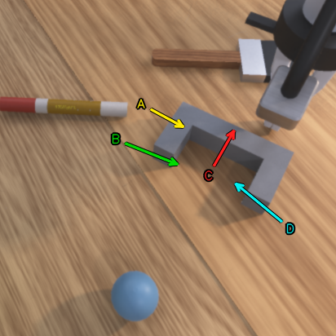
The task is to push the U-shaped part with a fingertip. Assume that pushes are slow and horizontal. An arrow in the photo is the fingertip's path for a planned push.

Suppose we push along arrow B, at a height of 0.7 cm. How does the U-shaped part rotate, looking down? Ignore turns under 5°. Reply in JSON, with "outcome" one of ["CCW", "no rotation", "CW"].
{"outcome": "CCW"}
